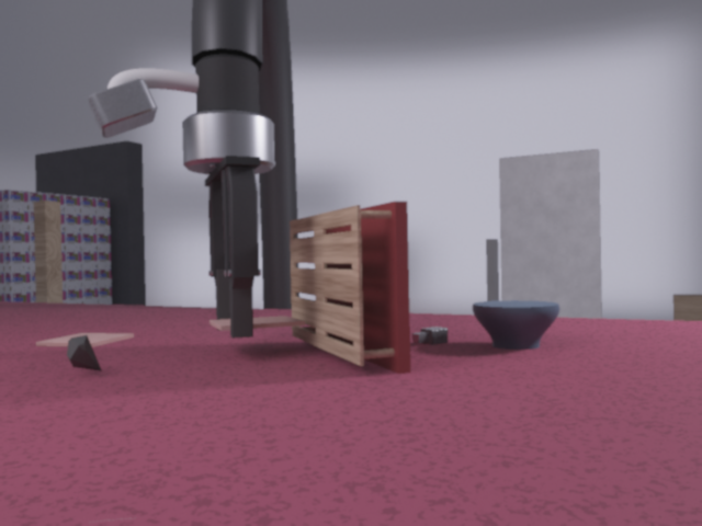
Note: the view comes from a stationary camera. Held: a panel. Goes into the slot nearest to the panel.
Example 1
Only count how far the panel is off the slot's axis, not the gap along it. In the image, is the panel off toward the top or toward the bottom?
Top
